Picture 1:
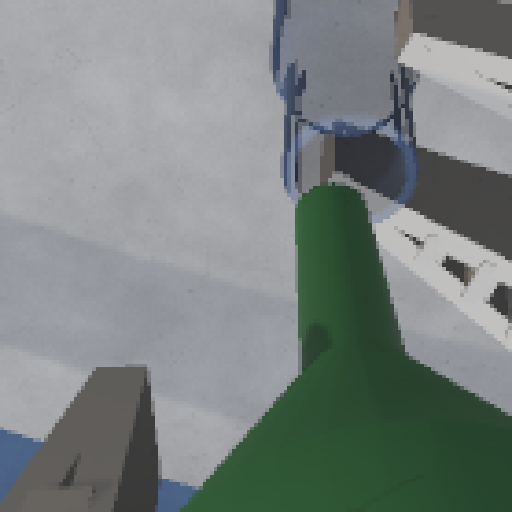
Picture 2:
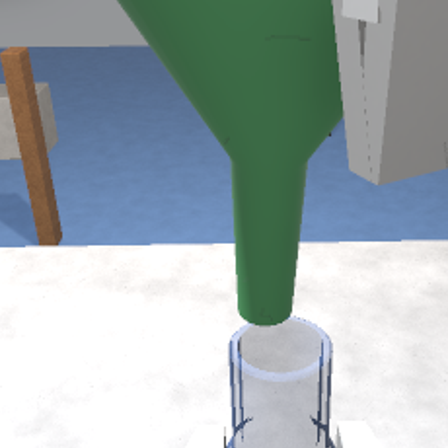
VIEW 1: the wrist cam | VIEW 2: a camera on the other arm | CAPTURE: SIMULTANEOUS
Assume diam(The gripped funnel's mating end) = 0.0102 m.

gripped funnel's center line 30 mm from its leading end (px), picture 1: (362, 422)
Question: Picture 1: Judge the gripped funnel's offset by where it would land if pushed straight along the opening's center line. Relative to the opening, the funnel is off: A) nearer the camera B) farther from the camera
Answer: B
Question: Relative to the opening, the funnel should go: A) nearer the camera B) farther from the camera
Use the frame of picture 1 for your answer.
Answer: A
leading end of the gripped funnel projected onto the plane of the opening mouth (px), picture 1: (330, 183)
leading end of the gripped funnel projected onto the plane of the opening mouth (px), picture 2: (265, 338)
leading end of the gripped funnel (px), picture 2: (265, 308)
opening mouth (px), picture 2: (280, 344)
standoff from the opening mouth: 5.6 mm
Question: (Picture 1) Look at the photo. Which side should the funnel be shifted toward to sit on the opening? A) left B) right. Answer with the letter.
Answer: B
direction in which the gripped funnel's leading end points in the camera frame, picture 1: [-0.12, -0.42, 0.90]
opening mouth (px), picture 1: (350, 173)
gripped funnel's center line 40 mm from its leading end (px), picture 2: (272, 41)
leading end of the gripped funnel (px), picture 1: (331, 213)
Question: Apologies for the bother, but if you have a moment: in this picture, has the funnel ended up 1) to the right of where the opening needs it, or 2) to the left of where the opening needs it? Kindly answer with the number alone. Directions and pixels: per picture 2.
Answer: 2
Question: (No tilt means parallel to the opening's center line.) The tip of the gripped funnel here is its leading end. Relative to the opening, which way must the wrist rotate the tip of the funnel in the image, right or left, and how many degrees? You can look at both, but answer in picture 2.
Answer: Right, 2.0 degrees
